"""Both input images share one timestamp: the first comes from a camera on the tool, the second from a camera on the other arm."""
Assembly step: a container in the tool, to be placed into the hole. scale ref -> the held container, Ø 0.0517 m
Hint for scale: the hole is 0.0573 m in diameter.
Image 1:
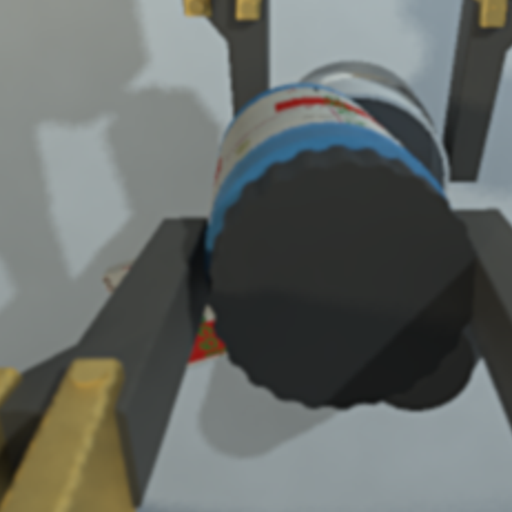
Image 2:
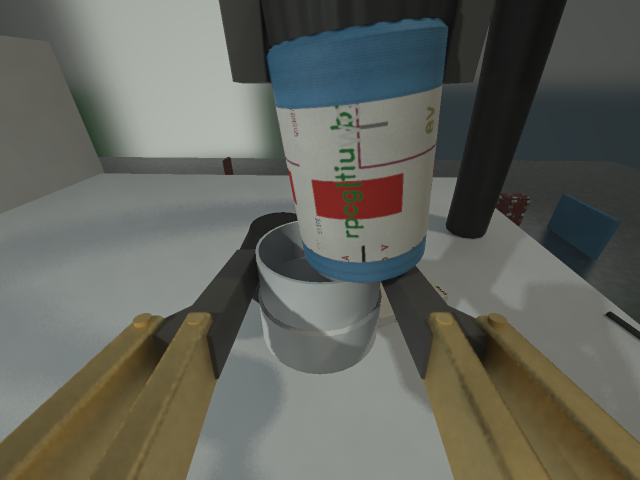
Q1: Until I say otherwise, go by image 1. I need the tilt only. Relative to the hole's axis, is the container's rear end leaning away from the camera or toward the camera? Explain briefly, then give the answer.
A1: Leading end at (300, 163)
50 mm back along its center line: (319, 220)
If it were straight, that would be at (293, 232)
The difference has a component of 10.9 px toward the camera
At about 3.82 px/mm, that's 10.9 / 3.82 = 2.9 mm
Its rear end leans asin(2.9 / 50) = 3° that way, so its leading end points away from the camera
=> toward

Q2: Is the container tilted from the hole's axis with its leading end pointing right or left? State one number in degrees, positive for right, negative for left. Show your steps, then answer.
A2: Leading end at (300, 163)
50 mm back along its center line: (319, 220)
If it were straight, that would be at (293, 232)
The difference has a component of 27.2 px right
At about 4.18 px/mm, that's 27.2 / 4.18 = 6.5 mm
Its rear end leans asin(6.5 / 50) = 7° that way, so its leading end points left
=> -7

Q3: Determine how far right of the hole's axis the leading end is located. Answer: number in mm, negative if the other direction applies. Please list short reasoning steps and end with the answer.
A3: Leading end at (300, 163), hole at (356, 183)
Gap along the axis ≈ 3.5 mm
Pushed straight in, it lands at (300, 159)
Its miss has a component of 55.6 px left
Scale that way ≈ 3.07 px/mm
Offset = 55.6 / 3.07 = 18.1 mm
=> -18.1

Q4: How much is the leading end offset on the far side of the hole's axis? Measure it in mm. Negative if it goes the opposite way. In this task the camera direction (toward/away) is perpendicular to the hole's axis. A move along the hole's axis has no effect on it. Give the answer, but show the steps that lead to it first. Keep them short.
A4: Image 1: leading end at (300, 163), hole at (356, 183)
Image 2: leading end at (362, 246), hole at (319, 244)
Let g be the gap along the axis, d the offset away from image 1's camera, and s the offset to the right in image 1
s ≈ -18.1 mm
In image 1 it looks -9.1 mm out along the axis: 0.37 g + 0.92 d + 0.12 s = -9.1
In image 2 it looks -0.6 mm out along the axis: 0.87 g + 0.5 d - 0.04 s = -0.6
Solving: g = 3.6 mm, d = -9.0 mm
=> -9.0

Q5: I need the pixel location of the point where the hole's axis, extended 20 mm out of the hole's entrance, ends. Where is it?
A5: (360, 208)

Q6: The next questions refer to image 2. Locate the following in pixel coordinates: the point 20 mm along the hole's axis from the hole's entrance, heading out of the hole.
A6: (319, 205)

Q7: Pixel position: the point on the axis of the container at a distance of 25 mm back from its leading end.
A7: (359, 193)

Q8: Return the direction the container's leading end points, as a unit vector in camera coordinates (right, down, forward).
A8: [0.13, 0.83, 0.54]

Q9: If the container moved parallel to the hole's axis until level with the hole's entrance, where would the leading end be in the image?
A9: (361, 253)

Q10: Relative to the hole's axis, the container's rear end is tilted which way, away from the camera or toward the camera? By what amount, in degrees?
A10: 5° toward

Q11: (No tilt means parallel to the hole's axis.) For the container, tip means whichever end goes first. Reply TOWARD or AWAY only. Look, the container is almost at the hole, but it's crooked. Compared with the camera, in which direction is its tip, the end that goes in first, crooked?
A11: AWAY

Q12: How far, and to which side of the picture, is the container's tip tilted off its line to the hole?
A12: 7° to the right

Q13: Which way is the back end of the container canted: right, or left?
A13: It's canted left.
